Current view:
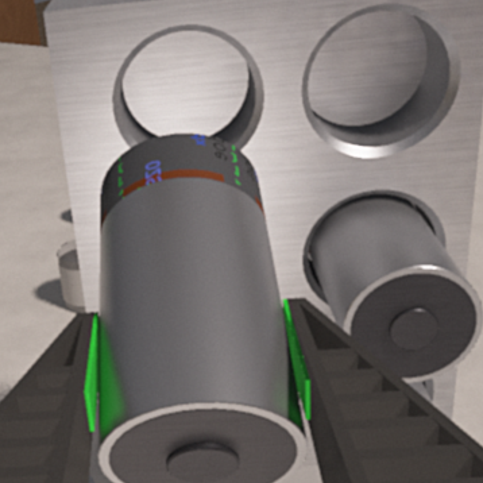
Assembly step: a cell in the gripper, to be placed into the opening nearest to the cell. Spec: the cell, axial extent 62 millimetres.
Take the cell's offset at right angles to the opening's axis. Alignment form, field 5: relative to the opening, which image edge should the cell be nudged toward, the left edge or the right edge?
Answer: Right edge
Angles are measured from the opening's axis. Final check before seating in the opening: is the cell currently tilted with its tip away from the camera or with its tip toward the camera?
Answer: It is tilted with its tip 21.3° toward the camera.
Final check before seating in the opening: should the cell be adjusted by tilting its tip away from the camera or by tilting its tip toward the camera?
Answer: It should be adjusted by tilting its tip 21.3° away from the camera.
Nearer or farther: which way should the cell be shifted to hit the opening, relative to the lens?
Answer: Nearer
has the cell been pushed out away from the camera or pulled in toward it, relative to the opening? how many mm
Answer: pushed out away from the camera, 4 mm
